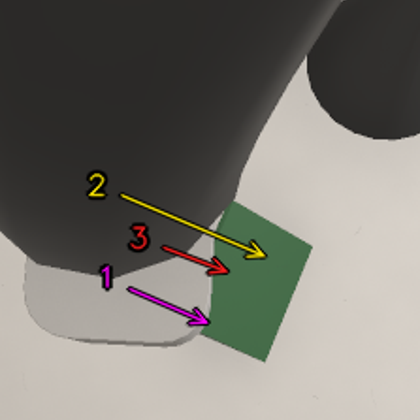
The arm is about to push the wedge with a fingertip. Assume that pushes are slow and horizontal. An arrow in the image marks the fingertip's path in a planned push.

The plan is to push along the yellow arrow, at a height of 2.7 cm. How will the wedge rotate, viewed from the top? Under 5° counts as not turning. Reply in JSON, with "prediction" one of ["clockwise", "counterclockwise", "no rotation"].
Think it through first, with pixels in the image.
The push goes from [121, 195] to [263, 255].
In the image, it goes mostly right.
The center of mass is at [235, 278].
The push's line passes above the center of mass.
Pushing right, above the center of mass, turns it clockwise.
Answer: {"prediction": "clockwise"}
